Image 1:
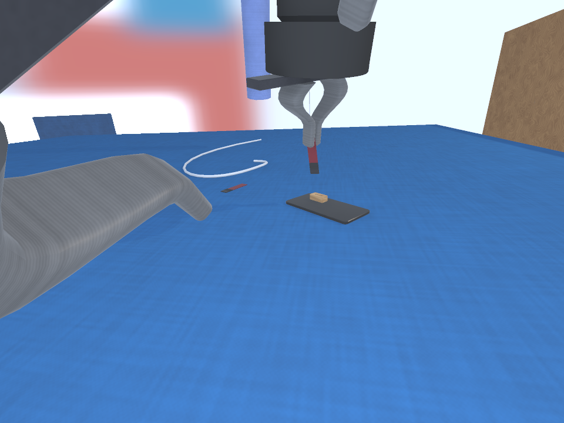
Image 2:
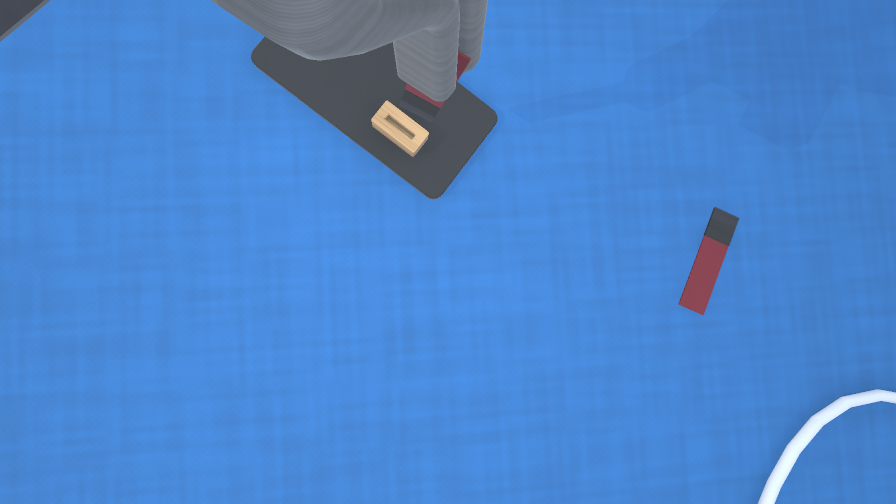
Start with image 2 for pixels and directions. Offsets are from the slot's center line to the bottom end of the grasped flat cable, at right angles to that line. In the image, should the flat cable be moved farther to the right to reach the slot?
No
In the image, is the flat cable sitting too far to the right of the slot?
Yes
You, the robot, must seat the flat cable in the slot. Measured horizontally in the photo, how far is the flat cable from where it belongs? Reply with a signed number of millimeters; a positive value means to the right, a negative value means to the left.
+3.9 mm
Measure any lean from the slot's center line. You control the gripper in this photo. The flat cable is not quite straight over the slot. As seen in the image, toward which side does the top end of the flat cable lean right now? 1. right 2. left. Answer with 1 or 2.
1
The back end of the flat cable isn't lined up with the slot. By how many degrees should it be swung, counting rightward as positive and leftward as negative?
-6.9°
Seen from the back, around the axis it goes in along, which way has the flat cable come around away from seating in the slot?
Counterclockwise
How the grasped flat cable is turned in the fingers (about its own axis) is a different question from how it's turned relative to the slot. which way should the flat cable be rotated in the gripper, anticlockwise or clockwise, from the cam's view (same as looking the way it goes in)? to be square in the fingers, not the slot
clockwise
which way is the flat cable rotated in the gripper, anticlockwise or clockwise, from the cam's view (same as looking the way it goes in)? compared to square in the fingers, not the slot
anticlockwise
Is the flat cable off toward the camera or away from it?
toward
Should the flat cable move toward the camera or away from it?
away
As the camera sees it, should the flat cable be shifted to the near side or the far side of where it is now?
the far side
